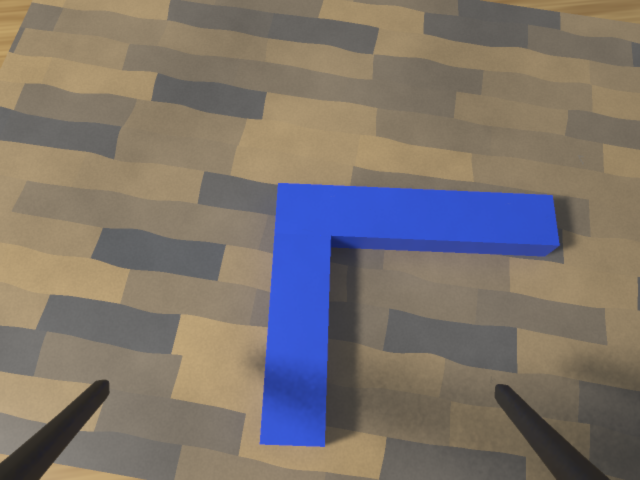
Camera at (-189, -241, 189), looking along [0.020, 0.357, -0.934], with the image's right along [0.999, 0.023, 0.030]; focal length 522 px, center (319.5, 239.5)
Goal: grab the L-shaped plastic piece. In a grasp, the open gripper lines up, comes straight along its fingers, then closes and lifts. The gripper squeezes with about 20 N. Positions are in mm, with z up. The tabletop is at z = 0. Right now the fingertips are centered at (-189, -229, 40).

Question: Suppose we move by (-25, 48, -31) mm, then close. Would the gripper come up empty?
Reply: No

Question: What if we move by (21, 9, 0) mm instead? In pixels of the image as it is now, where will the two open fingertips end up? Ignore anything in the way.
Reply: (190, 354) and (564, 359)

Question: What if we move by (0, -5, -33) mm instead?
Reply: (141, 412) and (462, 415)

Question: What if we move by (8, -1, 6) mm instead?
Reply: (130, 391) and (530, 395)
